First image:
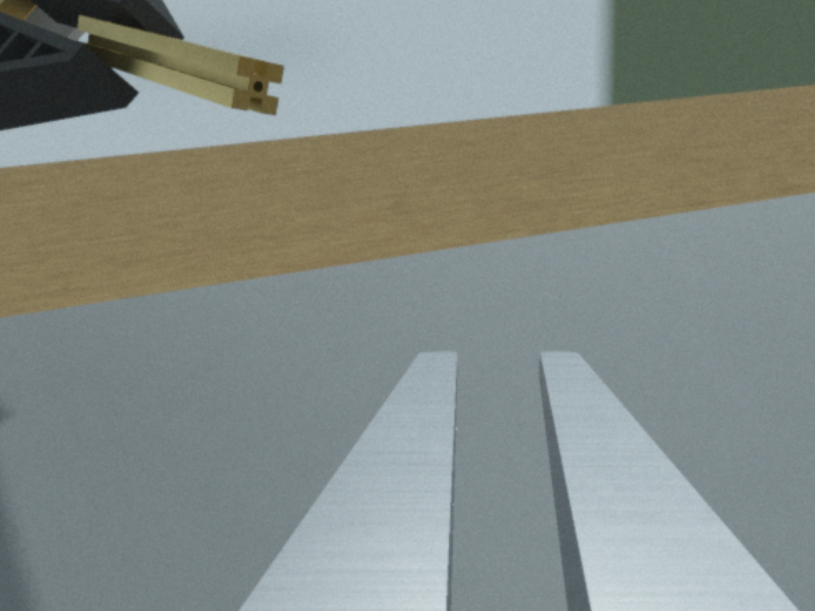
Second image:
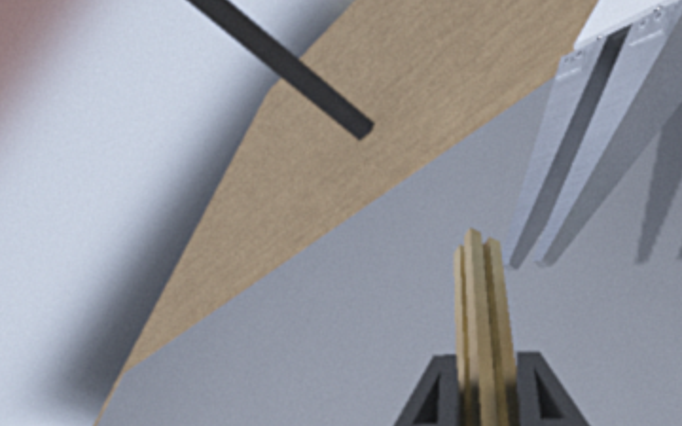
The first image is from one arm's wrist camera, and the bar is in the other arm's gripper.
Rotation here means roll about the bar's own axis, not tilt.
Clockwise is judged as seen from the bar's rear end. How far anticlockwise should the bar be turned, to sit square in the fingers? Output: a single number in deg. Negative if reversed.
31.5
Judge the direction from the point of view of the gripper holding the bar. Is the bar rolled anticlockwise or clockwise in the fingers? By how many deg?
clockwise, 31.5°
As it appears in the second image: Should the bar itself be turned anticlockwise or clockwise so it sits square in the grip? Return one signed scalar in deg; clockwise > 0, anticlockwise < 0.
-31.5
